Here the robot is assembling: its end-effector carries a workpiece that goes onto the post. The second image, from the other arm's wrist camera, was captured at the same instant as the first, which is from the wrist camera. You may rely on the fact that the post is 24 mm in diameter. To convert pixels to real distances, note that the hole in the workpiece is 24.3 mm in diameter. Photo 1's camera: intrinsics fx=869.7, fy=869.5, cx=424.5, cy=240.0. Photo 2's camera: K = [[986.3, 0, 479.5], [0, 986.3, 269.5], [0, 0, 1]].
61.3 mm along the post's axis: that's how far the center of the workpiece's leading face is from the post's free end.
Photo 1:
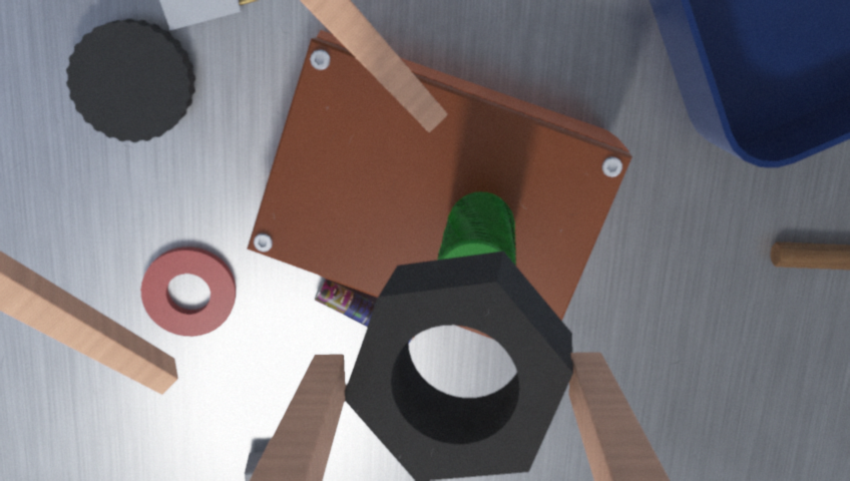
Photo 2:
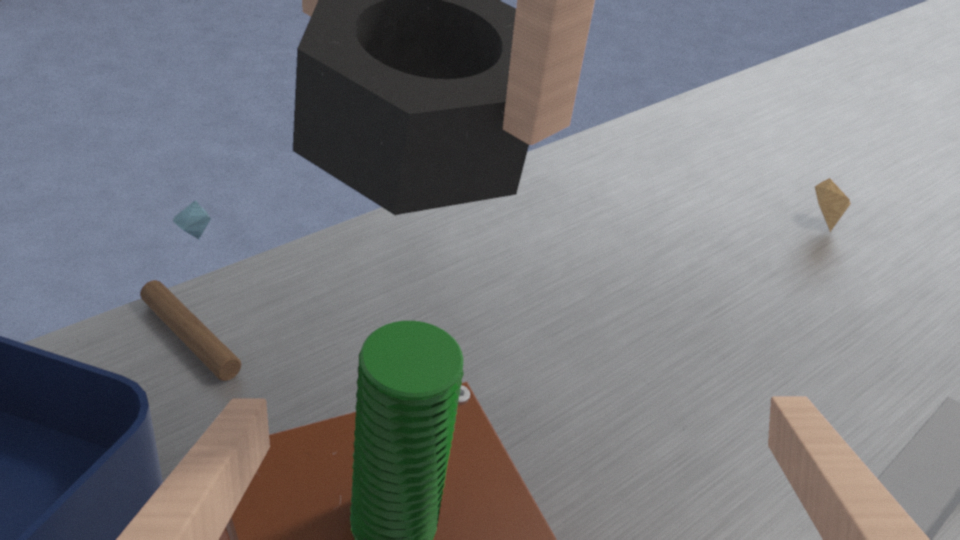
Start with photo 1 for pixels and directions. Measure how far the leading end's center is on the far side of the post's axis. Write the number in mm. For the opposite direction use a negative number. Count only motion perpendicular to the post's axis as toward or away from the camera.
-5.7

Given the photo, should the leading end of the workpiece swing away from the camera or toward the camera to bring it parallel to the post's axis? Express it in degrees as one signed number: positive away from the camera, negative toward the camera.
1

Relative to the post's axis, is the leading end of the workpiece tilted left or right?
right
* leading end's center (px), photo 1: (465, 344)
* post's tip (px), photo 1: (475, 280)
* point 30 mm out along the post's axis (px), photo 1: (471, 318)
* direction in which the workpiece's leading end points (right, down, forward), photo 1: [0.15, -0.27, 0.95]
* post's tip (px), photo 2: (412, 355)
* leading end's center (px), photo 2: (414, 135)
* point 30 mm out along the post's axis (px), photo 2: (423, 254)
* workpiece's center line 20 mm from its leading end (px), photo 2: (429, 38)
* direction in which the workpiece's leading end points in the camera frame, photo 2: [-0.17, 0.70, 0.69]
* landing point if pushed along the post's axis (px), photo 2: (392, 367)
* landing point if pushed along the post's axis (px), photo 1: (475, 261)
